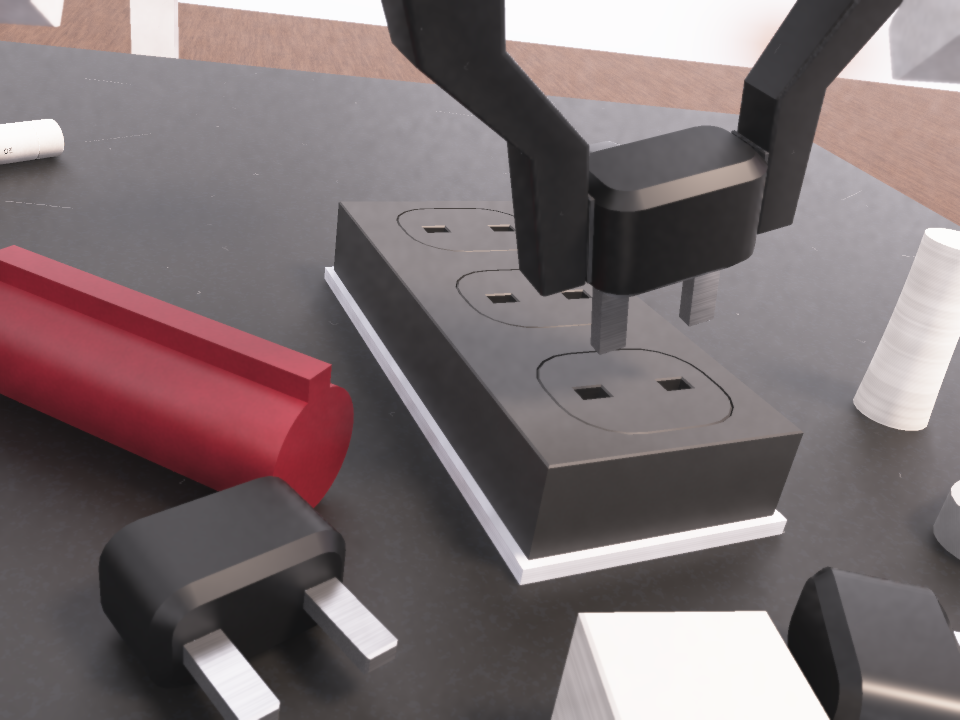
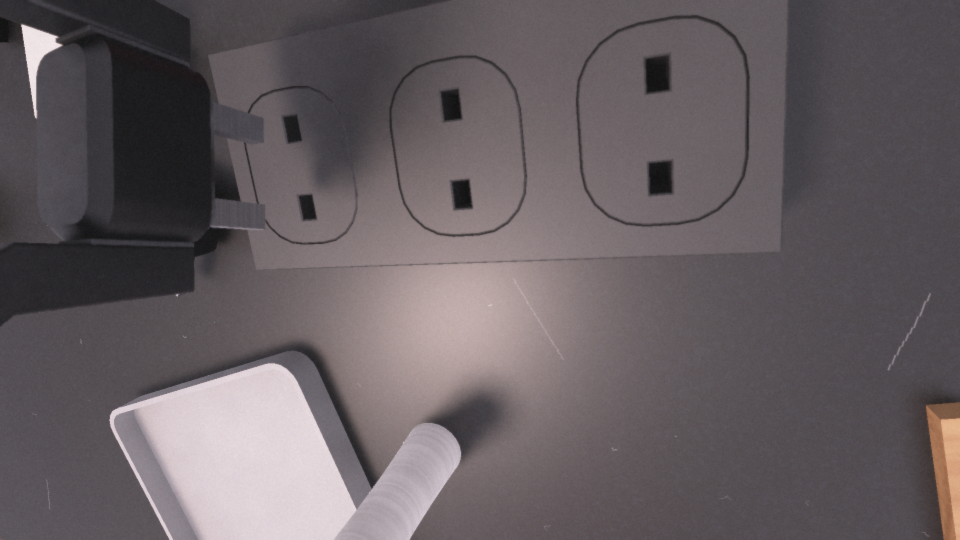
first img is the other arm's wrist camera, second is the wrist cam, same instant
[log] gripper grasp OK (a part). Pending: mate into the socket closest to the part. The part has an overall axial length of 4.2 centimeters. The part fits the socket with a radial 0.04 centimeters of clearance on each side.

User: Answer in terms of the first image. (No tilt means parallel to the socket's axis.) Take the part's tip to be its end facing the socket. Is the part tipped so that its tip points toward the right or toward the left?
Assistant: Its tip points toward the right.

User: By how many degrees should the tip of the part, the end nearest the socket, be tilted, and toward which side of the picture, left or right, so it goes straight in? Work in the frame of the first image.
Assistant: 7° to the left

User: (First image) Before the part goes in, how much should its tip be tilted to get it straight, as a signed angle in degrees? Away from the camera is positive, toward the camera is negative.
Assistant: -14°

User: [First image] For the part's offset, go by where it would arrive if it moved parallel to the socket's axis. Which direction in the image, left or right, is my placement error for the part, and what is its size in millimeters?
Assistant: Right, 1 mm

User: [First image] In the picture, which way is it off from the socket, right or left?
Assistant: right
